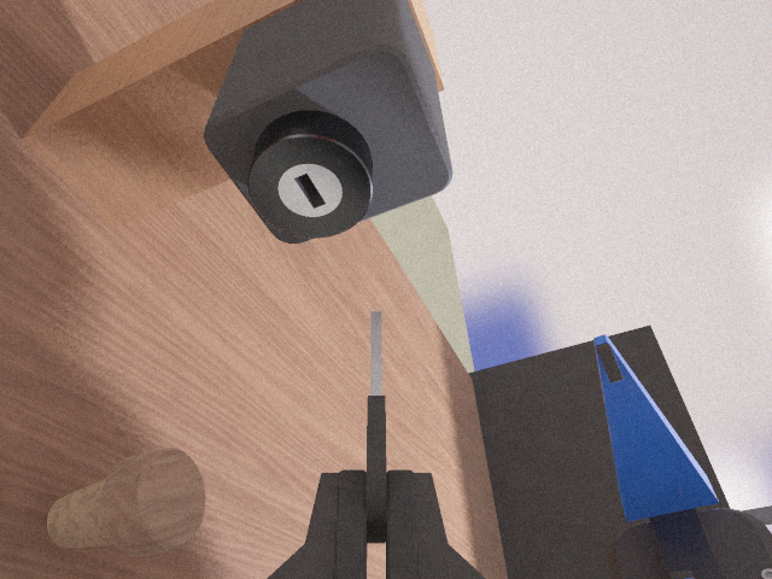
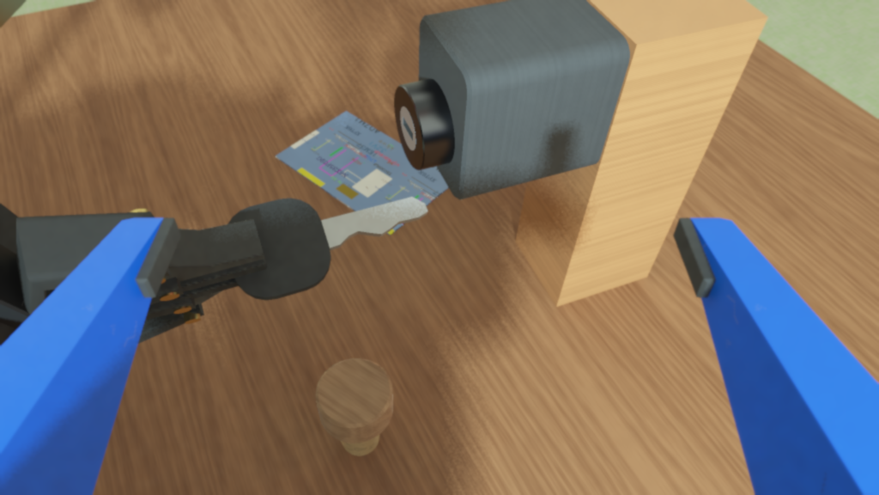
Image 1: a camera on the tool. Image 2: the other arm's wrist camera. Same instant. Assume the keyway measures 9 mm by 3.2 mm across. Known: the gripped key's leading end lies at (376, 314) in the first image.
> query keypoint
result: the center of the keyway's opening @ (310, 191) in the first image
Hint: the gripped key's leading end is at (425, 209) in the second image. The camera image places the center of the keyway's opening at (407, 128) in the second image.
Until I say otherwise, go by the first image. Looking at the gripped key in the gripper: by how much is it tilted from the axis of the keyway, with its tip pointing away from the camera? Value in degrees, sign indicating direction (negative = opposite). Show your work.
Tip at (376, 314)
50 mm back along its center line: (376, 502)
If it were straight, that would be at (378, 502)
The difference has a component of 0.0 px closer to the camera
At about 2.27 px/mm, that's 0.0 / 2.27 = 0.0 mm
Its back end leans asin(0.0 / 50) = 0° that way
Answer: 0

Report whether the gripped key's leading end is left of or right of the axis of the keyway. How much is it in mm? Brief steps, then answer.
Tip at (376, 314), keyway at (310, 191)
Gap along the axis ≈ 7.7 mm
Pushed straight in, it lands at (376, 292)
Its miss has a component of 69.5 px right
Scale that way ≈ 4.08 px/mm
Offset = 69.5 / 4.08 = 17.0 mm
Answer: 17.0 mm right

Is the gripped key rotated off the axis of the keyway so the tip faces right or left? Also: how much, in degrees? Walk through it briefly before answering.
Tip at (376, 314)
50 mm back along its center line: (376, 502)
If it were straight, that would be at (378, 502)
The difference has a component of 2.4 px left
At about 5.11 px/mm, that's 2.4 / 5.11 = 0.5 mm
Its back end leans asin(0.5 / 50) = 1° that way, so its tip points right
Answer: 1° right

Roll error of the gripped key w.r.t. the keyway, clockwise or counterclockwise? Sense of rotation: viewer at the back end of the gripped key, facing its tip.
clockwise

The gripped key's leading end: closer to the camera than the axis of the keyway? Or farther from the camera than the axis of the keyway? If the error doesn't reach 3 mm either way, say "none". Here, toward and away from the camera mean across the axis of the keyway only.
farther
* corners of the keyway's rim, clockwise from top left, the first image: (294, 178), (306, 173), (326, 203), (313, 208)
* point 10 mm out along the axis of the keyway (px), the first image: (307, 218)
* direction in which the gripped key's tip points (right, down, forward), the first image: [0.00, -0.72, 0.70]
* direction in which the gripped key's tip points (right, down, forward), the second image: [0.93, -0.26, 0.26]
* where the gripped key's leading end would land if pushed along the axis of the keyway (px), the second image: (450, 202)

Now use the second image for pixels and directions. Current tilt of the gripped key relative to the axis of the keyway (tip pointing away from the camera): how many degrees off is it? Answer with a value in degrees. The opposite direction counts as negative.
-1
